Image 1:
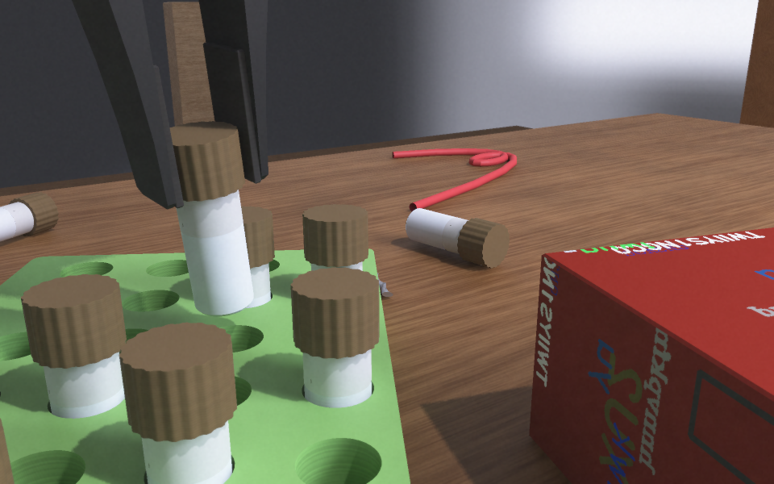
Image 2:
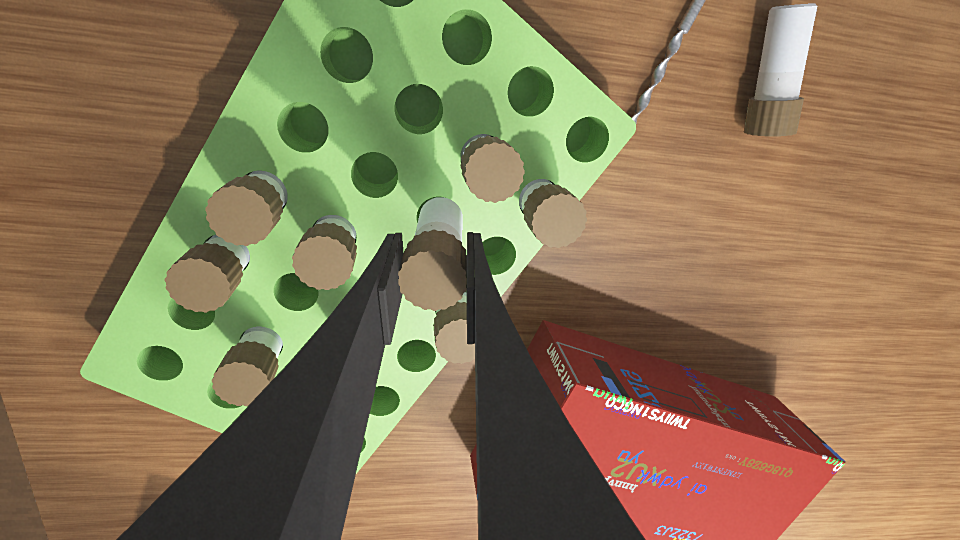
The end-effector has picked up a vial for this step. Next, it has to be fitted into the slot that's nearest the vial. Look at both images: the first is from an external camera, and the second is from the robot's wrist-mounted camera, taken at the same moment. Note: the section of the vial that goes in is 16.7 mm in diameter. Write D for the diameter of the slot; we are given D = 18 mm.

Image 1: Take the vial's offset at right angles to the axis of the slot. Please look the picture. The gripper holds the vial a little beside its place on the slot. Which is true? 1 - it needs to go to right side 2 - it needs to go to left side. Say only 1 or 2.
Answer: 1
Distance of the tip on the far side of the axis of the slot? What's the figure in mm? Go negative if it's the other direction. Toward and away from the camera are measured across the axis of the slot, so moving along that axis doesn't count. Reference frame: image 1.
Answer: 3.5
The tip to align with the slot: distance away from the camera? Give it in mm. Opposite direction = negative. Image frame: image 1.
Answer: -3.5
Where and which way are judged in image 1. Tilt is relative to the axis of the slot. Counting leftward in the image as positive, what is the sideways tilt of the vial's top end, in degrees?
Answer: 4°
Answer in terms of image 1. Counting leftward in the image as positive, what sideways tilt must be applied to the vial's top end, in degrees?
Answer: -4°
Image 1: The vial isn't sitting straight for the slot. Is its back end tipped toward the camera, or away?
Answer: Toward
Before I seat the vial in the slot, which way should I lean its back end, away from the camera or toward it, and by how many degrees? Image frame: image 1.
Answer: Away from the camera, by 7 degrees.
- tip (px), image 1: (224, 302)
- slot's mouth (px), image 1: (231, 338)
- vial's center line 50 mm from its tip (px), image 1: (196, 134)
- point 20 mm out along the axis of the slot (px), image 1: (226, 273)
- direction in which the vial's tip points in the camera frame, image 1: [0.04, 0.90, 0.44]
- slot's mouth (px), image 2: (438, 217)
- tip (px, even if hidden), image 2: (441, 216)
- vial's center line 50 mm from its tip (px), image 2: (432, 280)
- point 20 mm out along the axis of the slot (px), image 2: (441, 234)
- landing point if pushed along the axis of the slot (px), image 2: (439, 209)
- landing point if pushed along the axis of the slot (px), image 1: (227, 333)
